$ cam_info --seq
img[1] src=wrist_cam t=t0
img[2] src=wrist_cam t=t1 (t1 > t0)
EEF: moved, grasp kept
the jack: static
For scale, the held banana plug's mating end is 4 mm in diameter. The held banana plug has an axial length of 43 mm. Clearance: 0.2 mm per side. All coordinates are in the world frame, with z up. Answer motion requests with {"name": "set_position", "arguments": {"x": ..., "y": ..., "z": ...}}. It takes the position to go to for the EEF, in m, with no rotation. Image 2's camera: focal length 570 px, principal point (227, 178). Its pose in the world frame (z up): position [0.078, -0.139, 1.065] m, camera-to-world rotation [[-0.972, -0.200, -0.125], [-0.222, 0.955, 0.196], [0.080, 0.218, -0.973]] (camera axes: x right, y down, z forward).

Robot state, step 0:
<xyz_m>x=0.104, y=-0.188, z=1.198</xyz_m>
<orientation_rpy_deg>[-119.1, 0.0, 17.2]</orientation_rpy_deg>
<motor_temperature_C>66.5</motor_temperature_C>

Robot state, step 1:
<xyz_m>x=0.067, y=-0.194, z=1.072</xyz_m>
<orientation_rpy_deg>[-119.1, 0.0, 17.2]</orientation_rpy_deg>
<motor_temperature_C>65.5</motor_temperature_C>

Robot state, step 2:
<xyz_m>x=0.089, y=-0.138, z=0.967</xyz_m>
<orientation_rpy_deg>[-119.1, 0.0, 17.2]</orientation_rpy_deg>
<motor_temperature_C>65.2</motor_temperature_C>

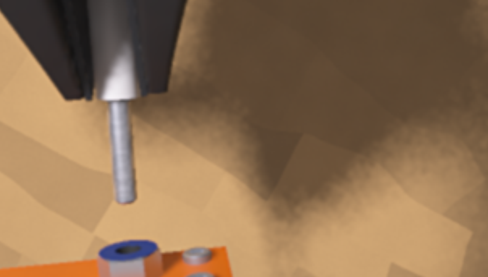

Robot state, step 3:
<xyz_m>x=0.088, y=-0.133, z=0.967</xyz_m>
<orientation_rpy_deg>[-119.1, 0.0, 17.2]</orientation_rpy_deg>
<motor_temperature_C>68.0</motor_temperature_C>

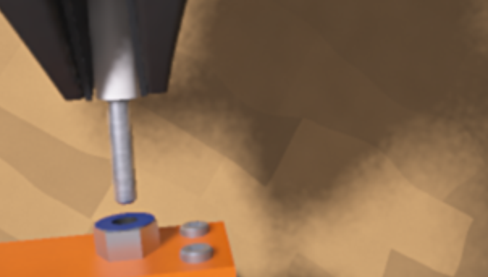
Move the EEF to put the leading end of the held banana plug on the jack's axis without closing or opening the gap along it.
{"name": "set_position", "arguments": {"x": 0.088, "y": -0.133, "z": 0.973}}
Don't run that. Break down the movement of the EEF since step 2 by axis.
x=-0.001, y=0.005, z=0.000
